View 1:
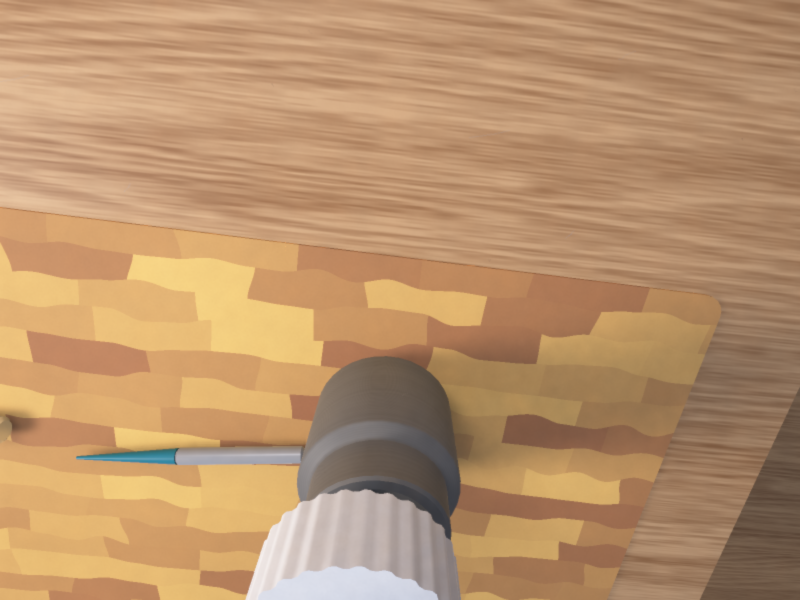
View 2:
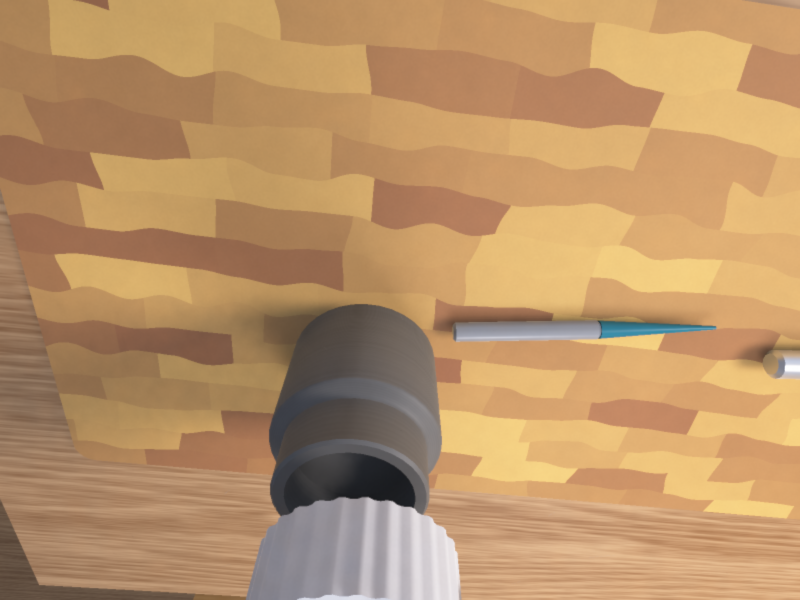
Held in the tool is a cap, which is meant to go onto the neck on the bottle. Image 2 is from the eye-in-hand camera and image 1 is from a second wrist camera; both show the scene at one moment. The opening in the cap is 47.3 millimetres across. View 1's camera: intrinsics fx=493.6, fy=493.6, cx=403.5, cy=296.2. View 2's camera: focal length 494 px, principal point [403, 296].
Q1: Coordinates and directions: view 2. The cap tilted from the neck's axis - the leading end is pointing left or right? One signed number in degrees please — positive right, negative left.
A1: 0
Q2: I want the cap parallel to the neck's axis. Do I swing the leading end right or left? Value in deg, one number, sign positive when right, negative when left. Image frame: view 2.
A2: 0
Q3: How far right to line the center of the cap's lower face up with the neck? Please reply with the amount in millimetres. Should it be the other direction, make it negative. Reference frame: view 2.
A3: -4
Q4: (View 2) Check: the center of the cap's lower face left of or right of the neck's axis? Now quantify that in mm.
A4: Right, 4 mm
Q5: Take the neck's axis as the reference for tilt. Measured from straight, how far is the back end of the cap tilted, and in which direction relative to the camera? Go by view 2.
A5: 2°, away from the camera
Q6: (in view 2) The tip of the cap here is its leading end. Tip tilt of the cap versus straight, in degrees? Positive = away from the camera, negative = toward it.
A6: -2°
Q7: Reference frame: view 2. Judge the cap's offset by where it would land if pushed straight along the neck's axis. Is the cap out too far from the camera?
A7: Yes
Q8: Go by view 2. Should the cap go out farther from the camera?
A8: No
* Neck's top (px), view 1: [375, 538]
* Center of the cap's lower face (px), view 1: [359, 567]
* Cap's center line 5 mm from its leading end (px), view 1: [357, 583]
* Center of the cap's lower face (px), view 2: [358, 560]
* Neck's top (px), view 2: [349, 499]
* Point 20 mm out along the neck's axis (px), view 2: [342, 566]
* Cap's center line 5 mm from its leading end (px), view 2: [357, 578]
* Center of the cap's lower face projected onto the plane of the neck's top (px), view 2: [362, 511]
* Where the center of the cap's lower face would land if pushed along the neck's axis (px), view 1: [363, 524]
